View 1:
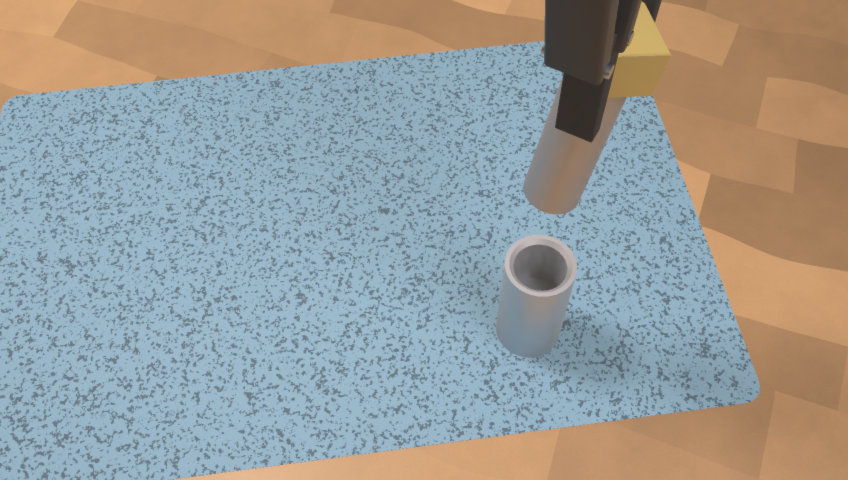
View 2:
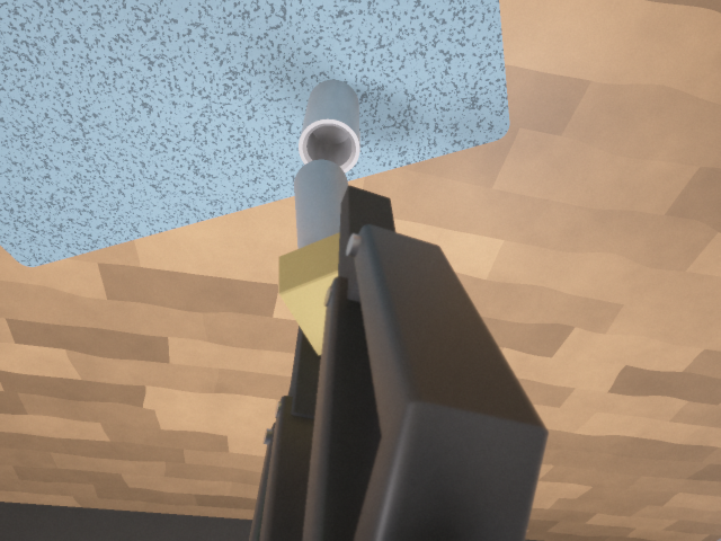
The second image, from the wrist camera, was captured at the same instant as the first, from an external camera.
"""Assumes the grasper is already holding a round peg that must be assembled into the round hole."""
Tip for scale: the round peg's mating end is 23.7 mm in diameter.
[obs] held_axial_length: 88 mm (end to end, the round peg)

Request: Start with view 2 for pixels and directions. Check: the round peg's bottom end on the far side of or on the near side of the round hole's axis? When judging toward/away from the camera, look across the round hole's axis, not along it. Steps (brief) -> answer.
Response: View 2: leading end at [320, 183], round hole at [329, 149]
View 1: leading end at [550, 194], round hole at [540, 265]
Let g be the gap along the axis, d the offset away from view 2's camera, and s the offset to the right in view 2
s ≈ -2.3 mm
In view 2 it looks 15.1 mm out along the axis: 0.43 g + 0.9 d + 0.01 s = 15.1
In view 1 it looks 29.0 mm out along the axis: 0.53 g - 0.85 d - 0.05 s = 29.0
Solving: g = 46.1 mm, d = -5.2 mm
Answer: near side
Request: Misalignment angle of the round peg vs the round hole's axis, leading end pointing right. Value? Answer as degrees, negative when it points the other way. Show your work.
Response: Leading end at [320, 183]
50 mm back along its center line: [331, 242]
If it were straight, that would be at [312, 252]
The difference has a component of 17.3 px right
At about 2.81 px/mm, that's 17.3 / 2.81 = 6.2 mm
Its rear end leans asin(6.2 / 50) = 7° that way, so its leading end points left
Answer: -7
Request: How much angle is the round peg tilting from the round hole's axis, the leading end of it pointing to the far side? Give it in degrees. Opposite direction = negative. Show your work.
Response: Leading end at [320, 183]
50 mm back along its center line: [331, 242]
If it were straight, that would be at [312, 252]
The difference has a component of 11.1 px to the near side
At about 2.22 px/mm, that's 11.1 / 2.22 = 5.0 mm
Its rear end leans asin(5.0 / 50) = 6° that way, so its leading end points to the far side
Answer: 6
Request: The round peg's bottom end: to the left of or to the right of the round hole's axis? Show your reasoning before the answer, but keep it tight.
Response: Leading end at [320, 183], round hole at [329, 149]
Gap along the axis ≈ 46.5 mm
Pushed straight in, it lands at [325, 139]
Its miss has a component of 4.5 px left
Scale that way ≈ 1.9 px/mm
Offset = 4.5 / 1.9 = 2.4 mm
Answer: left
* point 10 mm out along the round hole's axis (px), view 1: [543, 253]
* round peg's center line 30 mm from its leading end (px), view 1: [570, 145]
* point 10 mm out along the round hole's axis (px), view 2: [328, 157]
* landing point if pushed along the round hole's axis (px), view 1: [538, 254]
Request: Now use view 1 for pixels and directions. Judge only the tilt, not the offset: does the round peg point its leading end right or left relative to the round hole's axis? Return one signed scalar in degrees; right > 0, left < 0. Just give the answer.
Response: -7
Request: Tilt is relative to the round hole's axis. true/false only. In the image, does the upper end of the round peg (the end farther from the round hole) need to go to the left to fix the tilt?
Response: true
